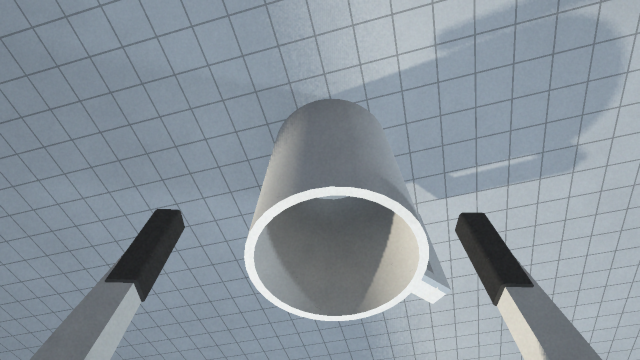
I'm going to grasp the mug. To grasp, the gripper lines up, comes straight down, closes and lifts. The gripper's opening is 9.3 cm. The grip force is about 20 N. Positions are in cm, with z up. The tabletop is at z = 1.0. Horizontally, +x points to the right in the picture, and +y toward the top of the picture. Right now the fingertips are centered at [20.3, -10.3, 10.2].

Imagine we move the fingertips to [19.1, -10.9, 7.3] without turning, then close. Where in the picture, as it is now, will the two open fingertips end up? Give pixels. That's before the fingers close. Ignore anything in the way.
[182, 188] and [401, 191]

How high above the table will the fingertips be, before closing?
6.3 cm

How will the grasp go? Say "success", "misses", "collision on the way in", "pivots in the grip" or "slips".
collision on the way in

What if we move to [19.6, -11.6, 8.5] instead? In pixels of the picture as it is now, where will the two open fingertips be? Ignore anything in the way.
[188, 218] and [419, 221]

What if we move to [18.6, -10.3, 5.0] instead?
[187, 150] and [382, 152]
